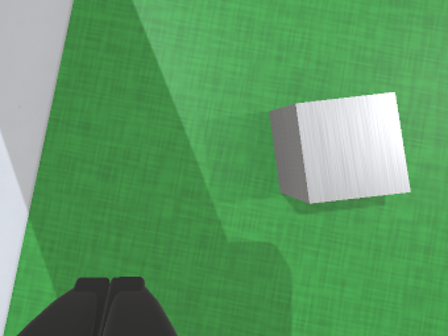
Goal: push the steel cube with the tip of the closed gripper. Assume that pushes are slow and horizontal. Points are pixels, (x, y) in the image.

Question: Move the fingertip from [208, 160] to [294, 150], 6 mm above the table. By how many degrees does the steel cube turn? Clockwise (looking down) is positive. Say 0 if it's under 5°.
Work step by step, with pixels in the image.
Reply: In the image, it goes mostly right.
The center of mass is at [332, 147]. Projected to the push's height, it's at [319, 146].
The push's line passes through the center of mass.
Pushing right, through the center of mass, slides it with almost no turn.
Answer: 0
